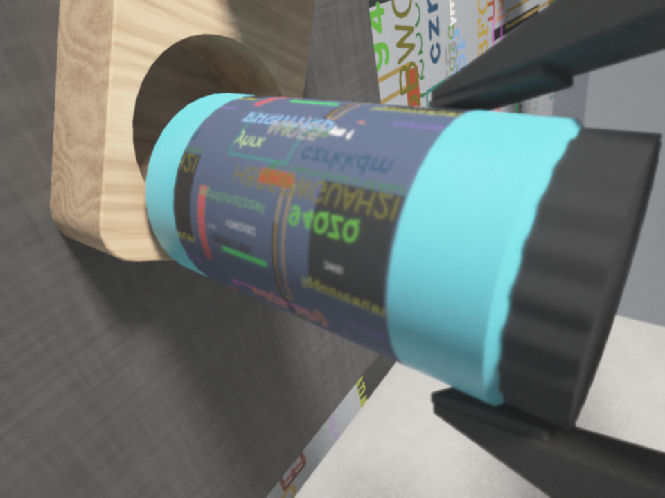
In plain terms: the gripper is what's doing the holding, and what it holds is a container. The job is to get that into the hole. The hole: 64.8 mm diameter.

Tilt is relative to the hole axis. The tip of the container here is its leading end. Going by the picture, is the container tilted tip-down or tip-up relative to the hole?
tip-up

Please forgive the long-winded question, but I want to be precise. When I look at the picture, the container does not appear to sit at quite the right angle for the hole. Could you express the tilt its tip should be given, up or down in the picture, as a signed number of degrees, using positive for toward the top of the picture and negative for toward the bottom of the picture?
-2°

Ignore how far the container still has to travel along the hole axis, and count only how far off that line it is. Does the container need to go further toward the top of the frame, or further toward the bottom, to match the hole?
Further toward the top

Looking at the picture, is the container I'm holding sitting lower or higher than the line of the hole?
lower

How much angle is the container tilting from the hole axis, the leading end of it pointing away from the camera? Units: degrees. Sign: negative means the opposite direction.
0

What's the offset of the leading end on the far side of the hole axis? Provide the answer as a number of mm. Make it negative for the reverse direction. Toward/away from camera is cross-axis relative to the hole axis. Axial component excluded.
0.9
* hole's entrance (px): (222, 138)
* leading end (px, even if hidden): (225, 186)
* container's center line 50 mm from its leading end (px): (339, 215)
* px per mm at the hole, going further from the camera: 2.4
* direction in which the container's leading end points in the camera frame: [-0.78, -0.24, 0.58]
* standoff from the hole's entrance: 2.8 mm
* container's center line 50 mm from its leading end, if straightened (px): (340, 208)
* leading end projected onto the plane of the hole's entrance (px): (220, 185)
